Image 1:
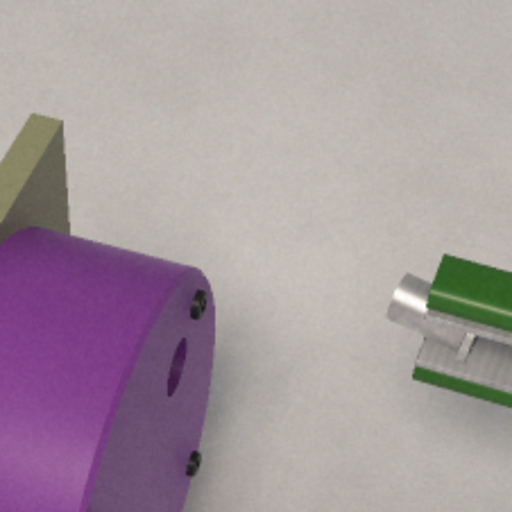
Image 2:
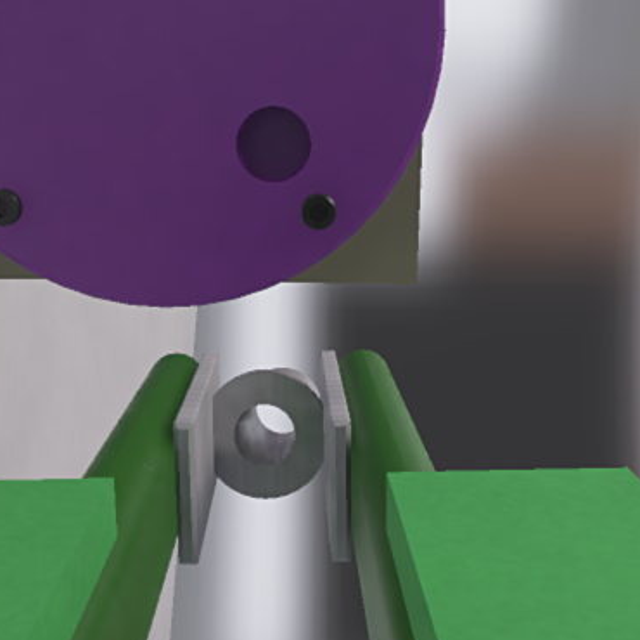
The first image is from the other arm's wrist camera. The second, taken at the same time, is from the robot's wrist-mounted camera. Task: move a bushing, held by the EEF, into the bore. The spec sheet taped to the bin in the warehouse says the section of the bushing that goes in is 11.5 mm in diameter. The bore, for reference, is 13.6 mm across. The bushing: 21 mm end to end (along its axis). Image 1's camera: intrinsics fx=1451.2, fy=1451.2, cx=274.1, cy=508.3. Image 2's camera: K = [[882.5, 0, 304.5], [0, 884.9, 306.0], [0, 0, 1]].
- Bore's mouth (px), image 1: (177, 367)
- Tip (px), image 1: (397, 295)
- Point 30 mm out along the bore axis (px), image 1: (307, 402)
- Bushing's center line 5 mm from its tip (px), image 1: (416, 304)
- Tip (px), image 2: (282, 407)
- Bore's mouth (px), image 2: (273, 144)
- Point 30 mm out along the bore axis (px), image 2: (267, 151)
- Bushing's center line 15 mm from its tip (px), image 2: (269, 426)
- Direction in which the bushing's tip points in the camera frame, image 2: [0.08, -0.05, 1.00]
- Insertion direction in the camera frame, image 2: [-0.01, -0.21, 0.98]
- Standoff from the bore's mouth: 41 mm
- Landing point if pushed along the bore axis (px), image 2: (286, 336)
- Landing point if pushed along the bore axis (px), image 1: (226, 251)
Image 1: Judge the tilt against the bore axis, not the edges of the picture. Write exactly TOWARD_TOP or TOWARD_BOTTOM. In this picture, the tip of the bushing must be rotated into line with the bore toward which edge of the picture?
TOWARD_BOTTOM
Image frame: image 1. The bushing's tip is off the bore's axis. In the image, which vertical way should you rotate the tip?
Down
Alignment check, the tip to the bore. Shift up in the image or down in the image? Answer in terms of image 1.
Down
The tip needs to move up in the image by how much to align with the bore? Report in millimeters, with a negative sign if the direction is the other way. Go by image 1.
-28
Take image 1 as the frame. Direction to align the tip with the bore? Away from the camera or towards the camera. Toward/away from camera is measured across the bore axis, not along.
Towards
